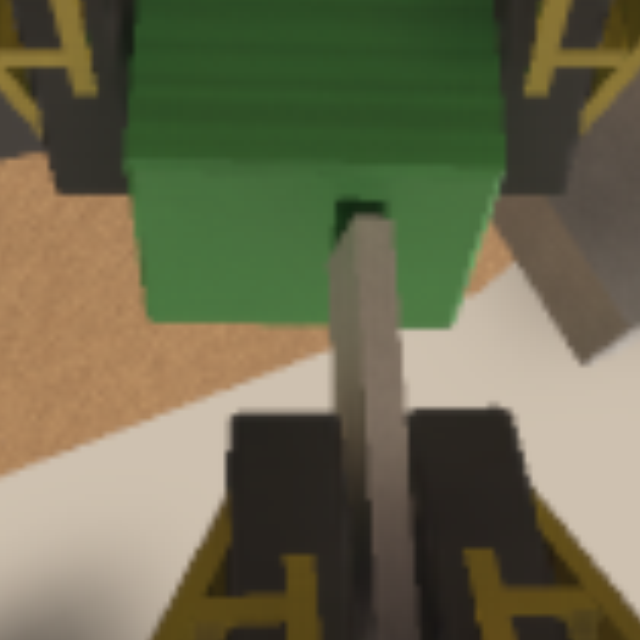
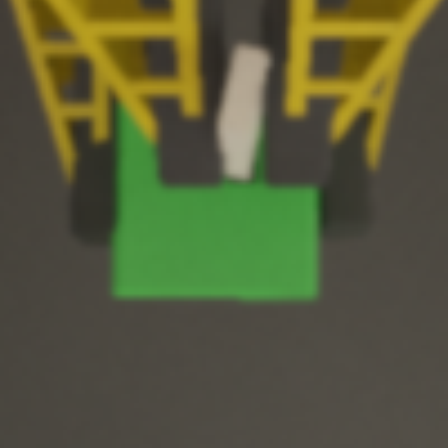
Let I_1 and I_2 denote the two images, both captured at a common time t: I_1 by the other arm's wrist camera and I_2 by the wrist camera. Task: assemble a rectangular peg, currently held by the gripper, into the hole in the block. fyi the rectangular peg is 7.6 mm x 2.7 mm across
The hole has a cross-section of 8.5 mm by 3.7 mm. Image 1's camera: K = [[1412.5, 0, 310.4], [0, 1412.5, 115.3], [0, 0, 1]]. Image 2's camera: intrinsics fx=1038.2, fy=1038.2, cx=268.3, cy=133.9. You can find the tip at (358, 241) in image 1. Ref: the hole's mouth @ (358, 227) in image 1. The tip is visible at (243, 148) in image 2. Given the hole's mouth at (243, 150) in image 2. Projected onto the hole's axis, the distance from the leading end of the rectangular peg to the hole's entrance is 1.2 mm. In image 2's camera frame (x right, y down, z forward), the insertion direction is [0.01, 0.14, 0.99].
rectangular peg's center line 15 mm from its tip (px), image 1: (370, 442)
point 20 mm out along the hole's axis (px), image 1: (362, 500)
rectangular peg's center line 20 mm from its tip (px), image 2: (243, 124)
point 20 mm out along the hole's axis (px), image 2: (236, 127)
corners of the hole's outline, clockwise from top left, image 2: (230, 118), (258, 118), (257, 183), (229, 182)
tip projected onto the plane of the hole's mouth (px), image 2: (243, 149)
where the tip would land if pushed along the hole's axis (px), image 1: (358, 226)
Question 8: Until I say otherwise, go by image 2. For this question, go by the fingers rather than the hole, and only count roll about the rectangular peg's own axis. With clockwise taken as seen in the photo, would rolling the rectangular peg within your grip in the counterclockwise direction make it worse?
No
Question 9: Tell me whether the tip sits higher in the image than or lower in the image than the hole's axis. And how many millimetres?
0.1 mm higher
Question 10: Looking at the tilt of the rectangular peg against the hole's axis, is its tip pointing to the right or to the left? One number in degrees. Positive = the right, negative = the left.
-2
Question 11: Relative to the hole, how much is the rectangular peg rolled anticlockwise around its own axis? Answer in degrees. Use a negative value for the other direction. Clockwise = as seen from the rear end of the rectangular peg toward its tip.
-12
